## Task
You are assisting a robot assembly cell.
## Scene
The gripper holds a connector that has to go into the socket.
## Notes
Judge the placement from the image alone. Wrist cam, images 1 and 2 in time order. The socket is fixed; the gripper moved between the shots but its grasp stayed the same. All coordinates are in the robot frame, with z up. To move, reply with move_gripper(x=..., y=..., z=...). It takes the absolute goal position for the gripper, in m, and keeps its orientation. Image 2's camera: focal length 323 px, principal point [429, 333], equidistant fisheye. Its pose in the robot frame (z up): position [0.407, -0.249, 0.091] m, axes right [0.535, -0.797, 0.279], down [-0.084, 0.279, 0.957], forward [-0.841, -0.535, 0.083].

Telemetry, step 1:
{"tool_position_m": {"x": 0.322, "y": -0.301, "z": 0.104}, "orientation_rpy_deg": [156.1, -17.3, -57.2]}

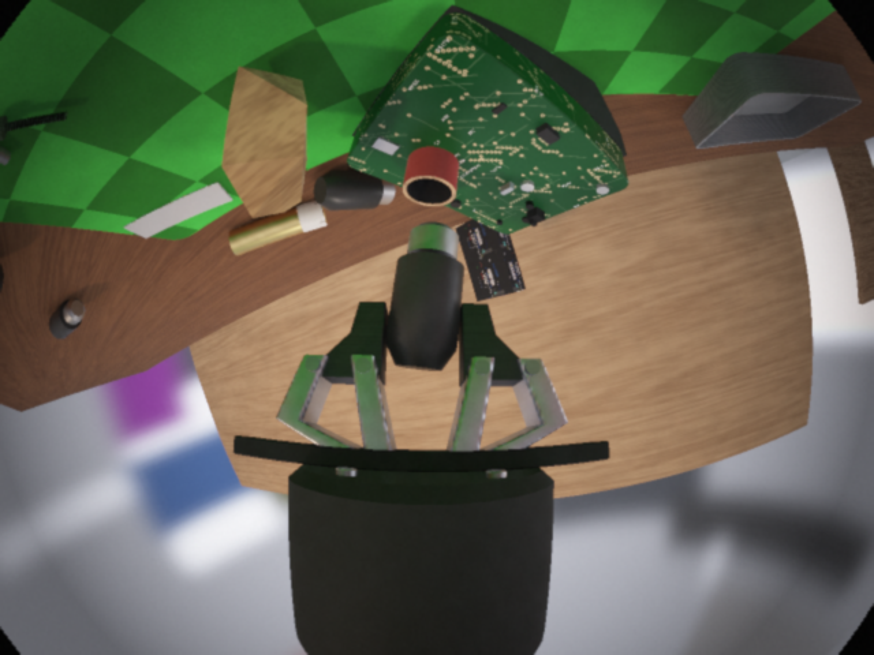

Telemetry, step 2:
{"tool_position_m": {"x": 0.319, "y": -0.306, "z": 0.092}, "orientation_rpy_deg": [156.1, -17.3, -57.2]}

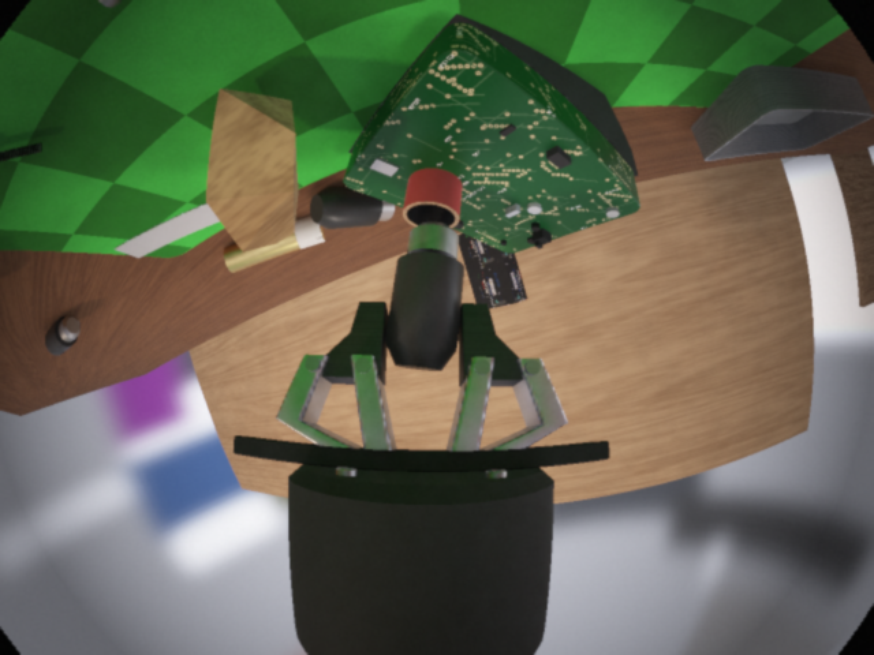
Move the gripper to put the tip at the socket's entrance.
move_gripper(x=0.316, y=-0.308, z=0.086)
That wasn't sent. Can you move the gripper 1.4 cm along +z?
move_gripper(x=0.319, y=-0.306, z=0.106)
